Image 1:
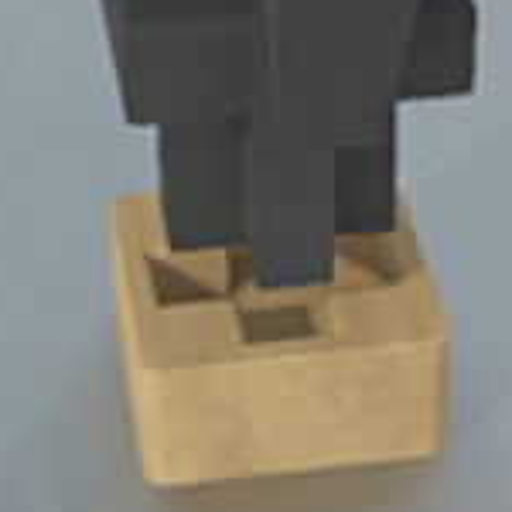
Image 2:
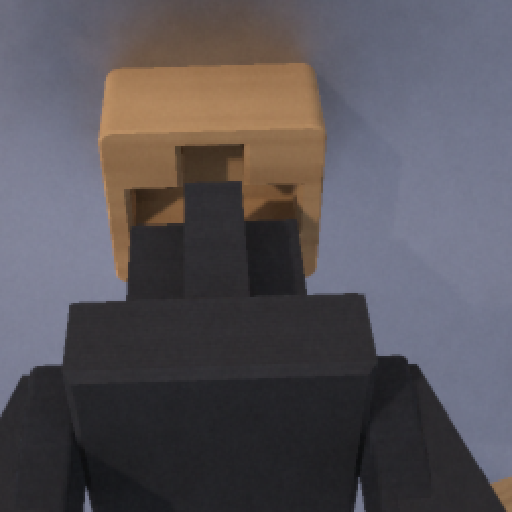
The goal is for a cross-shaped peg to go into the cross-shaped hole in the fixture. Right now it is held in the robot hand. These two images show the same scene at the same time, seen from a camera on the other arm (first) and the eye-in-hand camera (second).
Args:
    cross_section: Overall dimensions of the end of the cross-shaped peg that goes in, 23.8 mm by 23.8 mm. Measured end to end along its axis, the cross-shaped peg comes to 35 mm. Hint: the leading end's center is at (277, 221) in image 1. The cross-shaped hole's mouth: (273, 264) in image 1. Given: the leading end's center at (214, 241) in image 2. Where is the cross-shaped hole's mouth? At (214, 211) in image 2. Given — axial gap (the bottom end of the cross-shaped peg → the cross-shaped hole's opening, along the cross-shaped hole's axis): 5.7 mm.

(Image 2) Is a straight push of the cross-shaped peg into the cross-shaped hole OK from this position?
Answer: Yes. It's lined up and straight, so guide it straight in.
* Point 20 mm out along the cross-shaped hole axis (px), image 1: (271, 106)
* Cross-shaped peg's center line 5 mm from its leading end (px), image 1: (276, 182)
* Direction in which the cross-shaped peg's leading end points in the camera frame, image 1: [-0.02, 0.80, 0.59]
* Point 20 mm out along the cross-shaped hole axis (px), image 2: (217, 317)
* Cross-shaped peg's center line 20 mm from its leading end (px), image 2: (218, 355)
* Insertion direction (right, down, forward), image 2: [-0.02, -0.64, 0.77]
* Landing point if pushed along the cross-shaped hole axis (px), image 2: (213, 213)
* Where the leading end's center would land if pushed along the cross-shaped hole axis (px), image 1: (277, 264)

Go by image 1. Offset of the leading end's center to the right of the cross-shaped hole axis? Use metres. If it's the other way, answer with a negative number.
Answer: 0.0005
